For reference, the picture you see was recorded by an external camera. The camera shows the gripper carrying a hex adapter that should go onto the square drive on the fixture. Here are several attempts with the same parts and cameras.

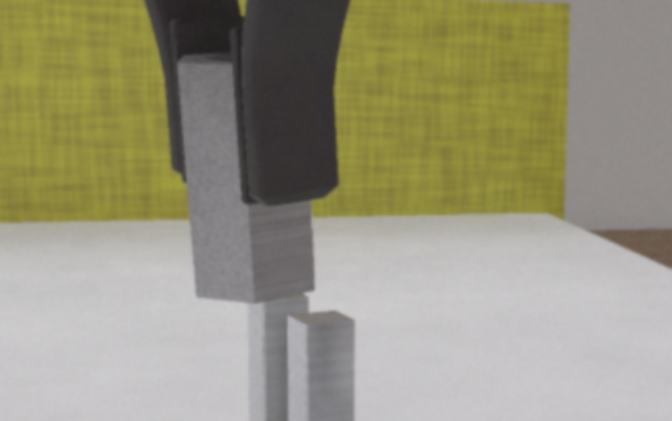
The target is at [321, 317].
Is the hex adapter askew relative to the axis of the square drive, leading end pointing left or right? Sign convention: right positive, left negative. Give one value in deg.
+3

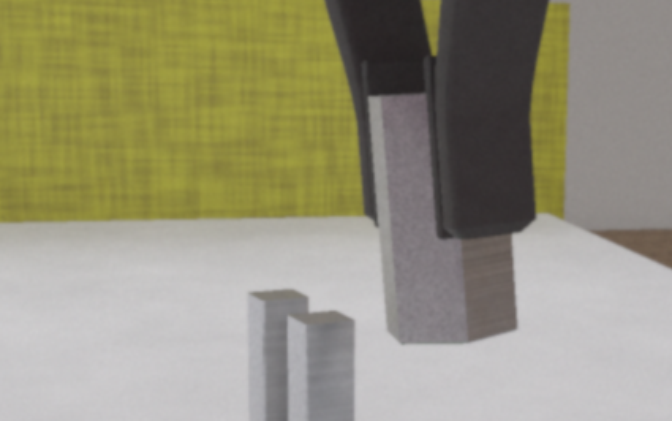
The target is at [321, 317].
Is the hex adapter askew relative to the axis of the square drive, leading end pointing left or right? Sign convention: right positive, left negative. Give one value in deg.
+5

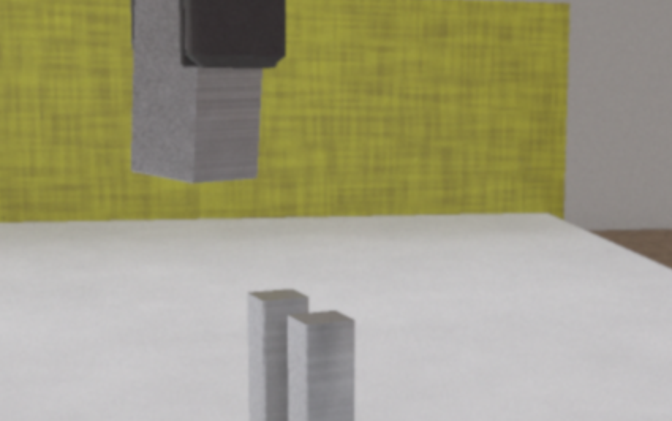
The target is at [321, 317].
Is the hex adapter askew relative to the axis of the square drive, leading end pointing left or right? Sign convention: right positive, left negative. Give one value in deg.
-3
